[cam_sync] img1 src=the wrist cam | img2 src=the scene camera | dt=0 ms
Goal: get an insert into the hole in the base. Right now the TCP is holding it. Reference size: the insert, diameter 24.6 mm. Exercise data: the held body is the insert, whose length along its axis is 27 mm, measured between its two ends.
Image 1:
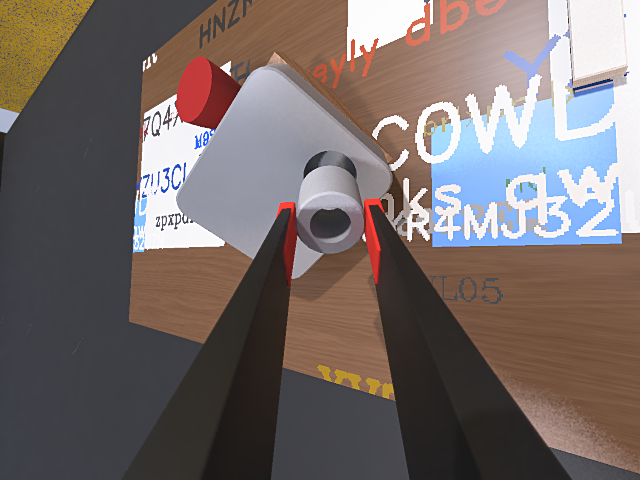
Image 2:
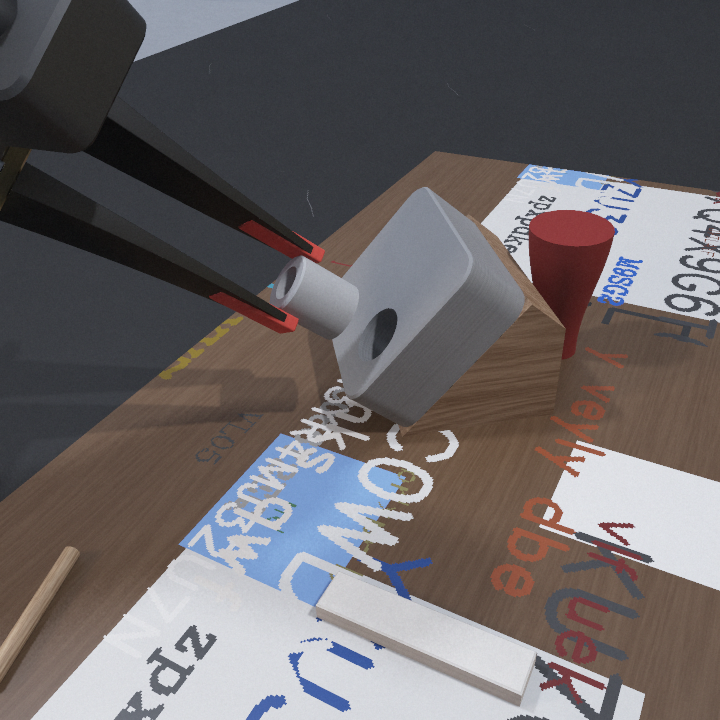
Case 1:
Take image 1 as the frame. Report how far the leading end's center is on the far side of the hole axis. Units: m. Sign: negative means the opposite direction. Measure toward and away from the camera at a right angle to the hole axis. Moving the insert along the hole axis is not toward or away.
-0.0001

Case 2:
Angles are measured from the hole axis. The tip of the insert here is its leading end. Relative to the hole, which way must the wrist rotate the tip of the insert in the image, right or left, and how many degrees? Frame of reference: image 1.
Right, 2 degrees
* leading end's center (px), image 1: x=329, y=194
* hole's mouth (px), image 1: x=330, y=177
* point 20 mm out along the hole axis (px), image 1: x=329, y=194
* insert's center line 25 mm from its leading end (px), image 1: x=330, y=223
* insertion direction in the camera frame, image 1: [0.05, -0.53, 0.85]
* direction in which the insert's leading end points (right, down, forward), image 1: [0.01, -0.53, 0.85]
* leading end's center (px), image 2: x=340, y=312
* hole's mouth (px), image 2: x=377, y=334
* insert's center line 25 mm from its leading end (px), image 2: x=289, y=284
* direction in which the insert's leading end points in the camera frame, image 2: [0.78, 0.40, 0.49]
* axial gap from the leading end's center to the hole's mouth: 0.0201 m
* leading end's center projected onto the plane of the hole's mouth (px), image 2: x=377, y=334
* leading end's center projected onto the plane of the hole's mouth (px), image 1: x=330, y=177
